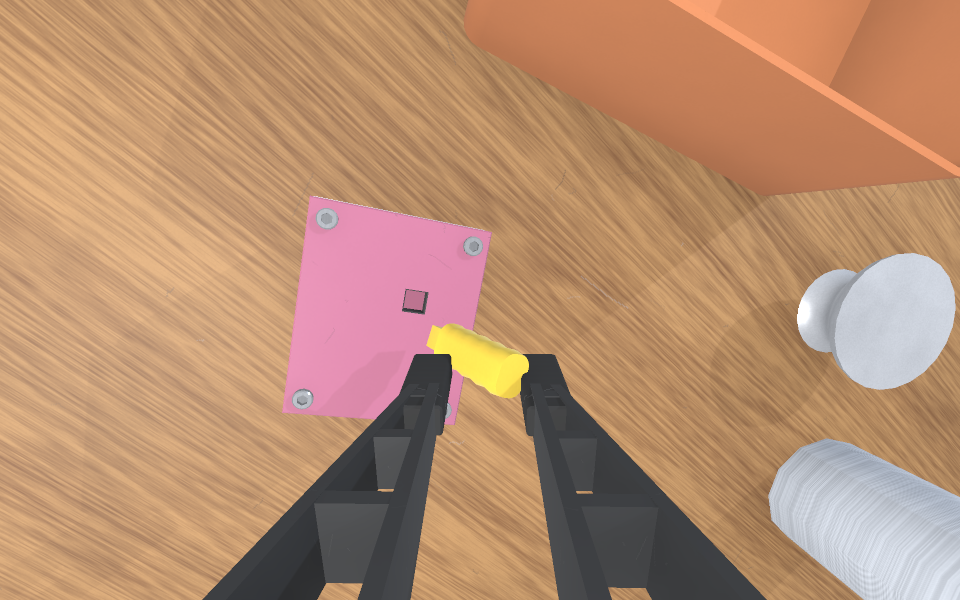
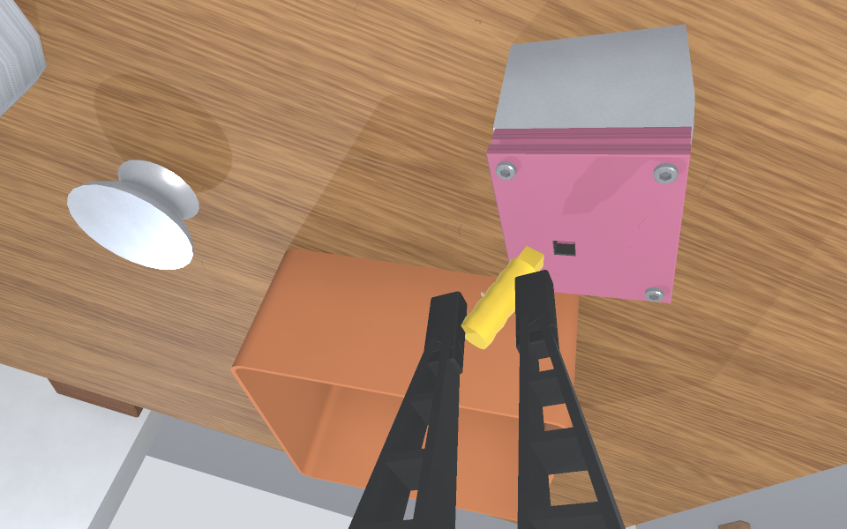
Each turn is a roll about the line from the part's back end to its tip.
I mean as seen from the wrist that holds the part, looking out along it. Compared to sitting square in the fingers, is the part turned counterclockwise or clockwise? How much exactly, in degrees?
Clockwise, 22 degrees

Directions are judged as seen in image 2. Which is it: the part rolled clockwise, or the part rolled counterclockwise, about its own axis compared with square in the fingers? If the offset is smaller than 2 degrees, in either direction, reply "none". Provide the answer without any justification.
Clockwise

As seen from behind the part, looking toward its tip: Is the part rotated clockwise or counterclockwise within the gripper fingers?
Clockwise

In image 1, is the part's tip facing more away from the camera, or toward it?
Away
